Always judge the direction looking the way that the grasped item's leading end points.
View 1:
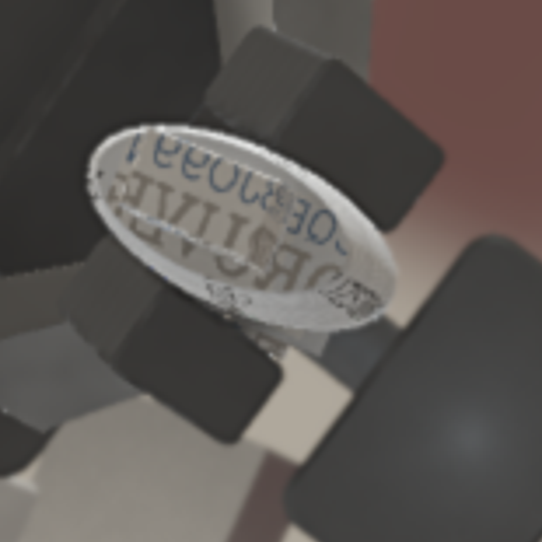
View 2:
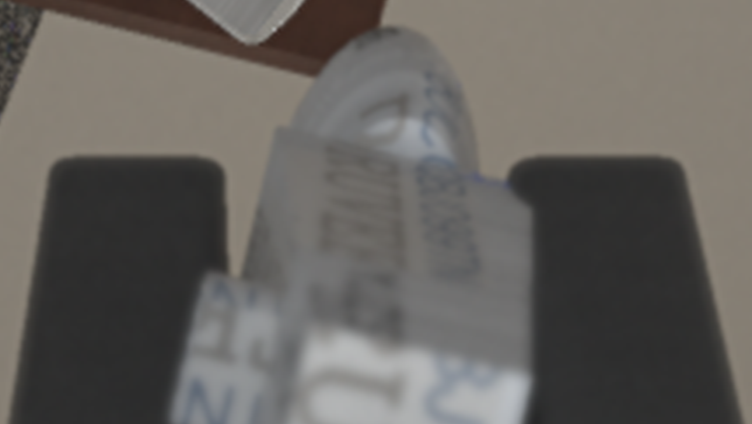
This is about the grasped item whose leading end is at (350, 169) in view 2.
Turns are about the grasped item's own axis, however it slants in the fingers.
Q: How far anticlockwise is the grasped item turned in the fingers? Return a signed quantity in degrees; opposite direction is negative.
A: -13

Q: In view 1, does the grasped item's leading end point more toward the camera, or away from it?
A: Toward

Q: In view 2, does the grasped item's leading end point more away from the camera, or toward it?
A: Away

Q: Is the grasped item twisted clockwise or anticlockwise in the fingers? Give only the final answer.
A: Clockwise
